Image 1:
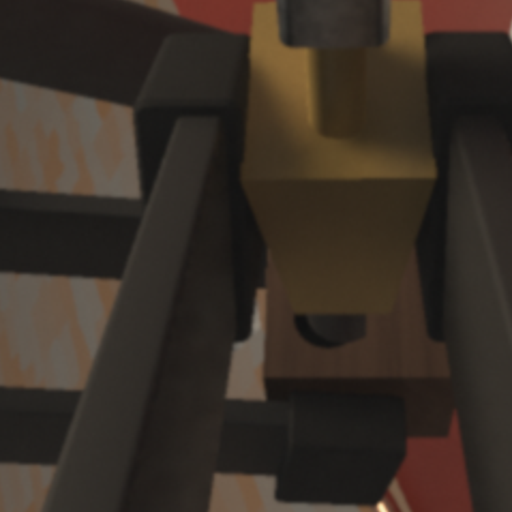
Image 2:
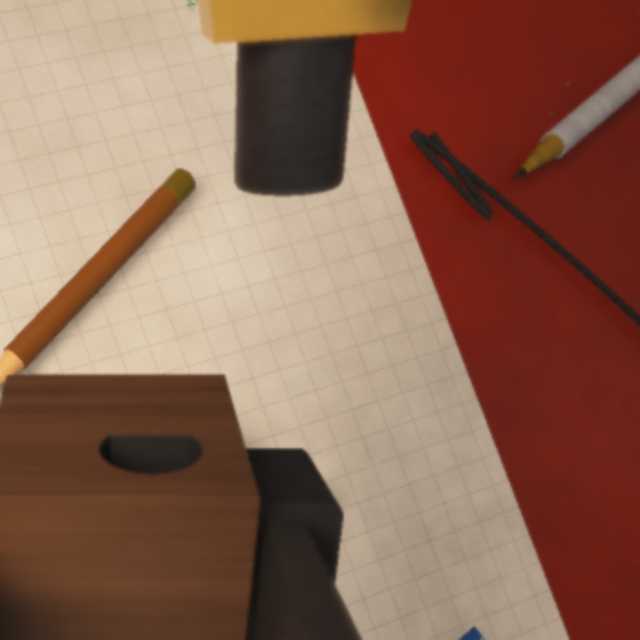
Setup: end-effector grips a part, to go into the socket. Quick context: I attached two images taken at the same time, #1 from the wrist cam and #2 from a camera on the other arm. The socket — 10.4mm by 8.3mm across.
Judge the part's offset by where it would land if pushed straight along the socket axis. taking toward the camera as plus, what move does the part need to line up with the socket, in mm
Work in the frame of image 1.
-12 mm

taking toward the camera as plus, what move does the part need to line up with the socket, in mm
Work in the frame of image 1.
-12 mm

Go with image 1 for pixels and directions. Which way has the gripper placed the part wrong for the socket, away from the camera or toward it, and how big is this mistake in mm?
Toward the camera, 12 mm.

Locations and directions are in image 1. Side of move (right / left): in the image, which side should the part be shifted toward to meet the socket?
Left

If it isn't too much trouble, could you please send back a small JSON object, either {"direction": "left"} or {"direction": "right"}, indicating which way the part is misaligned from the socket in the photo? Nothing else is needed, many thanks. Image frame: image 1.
{"direction": "right"}

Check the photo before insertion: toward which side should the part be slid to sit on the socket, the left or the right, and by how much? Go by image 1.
The left, 2 mm

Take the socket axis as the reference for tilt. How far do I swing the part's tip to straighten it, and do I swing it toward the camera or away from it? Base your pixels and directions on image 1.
3°, away from the camera

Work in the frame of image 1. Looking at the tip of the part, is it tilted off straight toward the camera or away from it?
Toward

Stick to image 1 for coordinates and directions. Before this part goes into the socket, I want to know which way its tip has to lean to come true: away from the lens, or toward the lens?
Away from the lens
